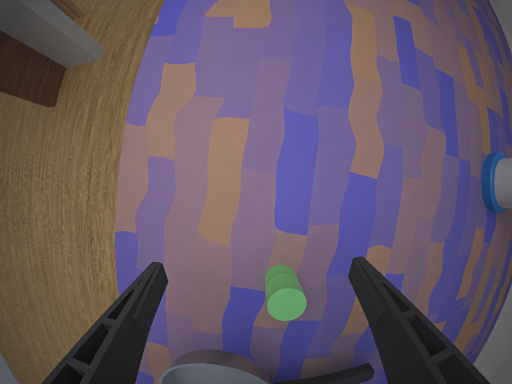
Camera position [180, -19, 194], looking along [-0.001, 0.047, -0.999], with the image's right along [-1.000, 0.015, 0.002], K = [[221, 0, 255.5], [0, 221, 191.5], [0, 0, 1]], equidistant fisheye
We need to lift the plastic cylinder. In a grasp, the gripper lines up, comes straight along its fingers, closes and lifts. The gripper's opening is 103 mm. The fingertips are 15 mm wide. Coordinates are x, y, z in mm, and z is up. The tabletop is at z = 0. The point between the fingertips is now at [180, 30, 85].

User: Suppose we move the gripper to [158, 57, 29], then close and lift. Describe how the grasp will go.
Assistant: It's held firmly, and lifts cleanly.

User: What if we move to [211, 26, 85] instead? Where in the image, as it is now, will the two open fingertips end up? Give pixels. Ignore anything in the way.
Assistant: [119, 260] and [296, 265]

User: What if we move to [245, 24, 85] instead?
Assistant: [80, 252] and [230, 263]

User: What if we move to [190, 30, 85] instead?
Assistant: [150, 270] and [333, 269]

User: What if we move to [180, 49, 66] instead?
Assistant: [180, 287] and [335, 283]
